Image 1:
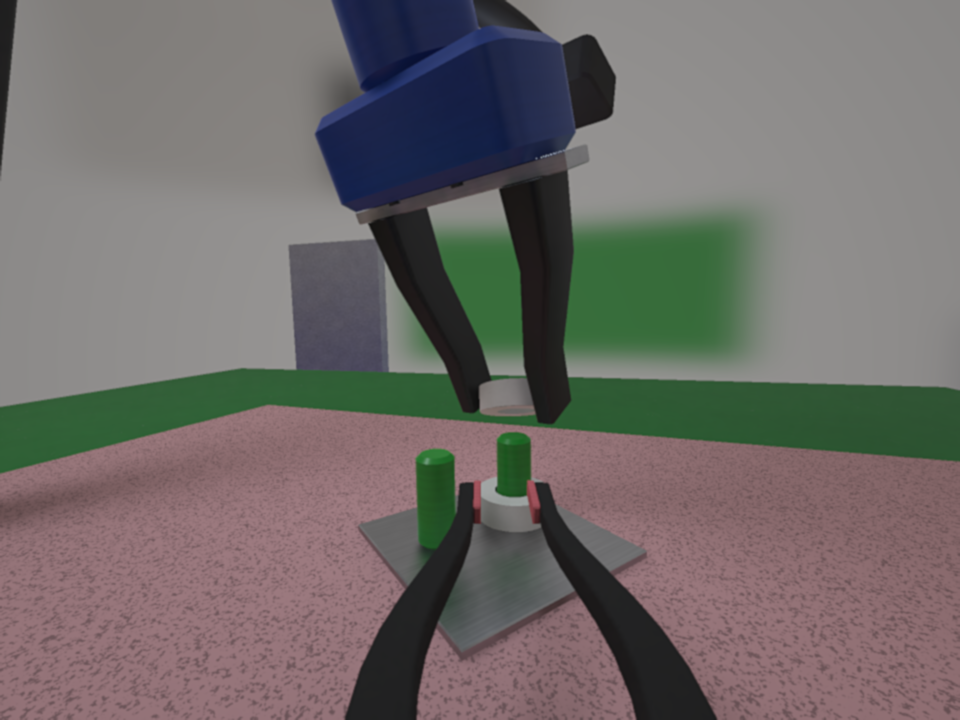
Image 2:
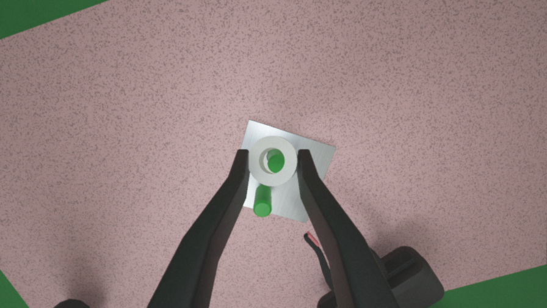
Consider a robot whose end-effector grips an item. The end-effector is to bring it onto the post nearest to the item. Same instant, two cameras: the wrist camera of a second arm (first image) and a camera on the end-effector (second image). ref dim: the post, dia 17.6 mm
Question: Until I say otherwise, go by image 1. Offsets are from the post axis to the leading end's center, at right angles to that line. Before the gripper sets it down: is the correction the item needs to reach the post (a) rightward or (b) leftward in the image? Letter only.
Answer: b
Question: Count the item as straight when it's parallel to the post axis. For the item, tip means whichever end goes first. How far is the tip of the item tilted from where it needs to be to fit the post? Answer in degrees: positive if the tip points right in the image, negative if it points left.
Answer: +2°
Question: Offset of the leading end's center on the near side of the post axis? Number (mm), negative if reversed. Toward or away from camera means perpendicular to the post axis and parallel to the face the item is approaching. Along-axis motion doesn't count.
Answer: -6.4
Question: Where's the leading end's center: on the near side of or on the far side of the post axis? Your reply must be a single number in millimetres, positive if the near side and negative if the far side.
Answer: -6.4
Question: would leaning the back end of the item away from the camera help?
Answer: no
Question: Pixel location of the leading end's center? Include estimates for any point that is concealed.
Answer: [516, 411]
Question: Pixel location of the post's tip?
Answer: [513, 435]
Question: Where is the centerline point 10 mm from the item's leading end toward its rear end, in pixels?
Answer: [515, 392]
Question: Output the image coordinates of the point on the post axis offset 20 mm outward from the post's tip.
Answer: [513, 396]
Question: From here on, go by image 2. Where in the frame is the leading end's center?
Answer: [275, 161]
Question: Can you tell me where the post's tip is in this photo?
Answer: [277, 164]
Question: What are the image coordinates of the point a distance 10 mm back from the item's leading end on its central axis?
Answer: [272, 160]
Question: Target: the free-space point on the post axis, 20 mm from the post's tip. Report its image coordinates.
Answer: [278, 171]
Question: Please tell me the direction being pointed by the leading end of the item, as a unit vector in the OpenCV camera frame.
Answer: [0.21, 0.06, 0.98]
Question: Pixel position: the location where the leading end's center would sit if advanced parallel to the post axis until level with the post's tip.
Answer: [274, 157]
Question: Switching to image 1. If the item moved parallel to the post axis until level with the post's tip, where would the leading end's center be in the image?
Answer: [516, 432]
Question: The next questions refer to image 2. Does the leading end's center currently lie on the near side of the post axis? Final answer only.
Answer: yes
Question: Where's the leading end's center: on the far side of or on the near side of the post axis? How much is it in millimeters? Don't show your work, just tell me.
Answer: 6.4 mm to the near side
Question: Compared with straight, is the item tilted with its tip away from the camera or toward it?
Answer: It's tilted with its tip away from the camera.
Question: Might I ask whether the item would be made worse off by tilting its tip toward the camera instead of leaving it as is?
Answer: No
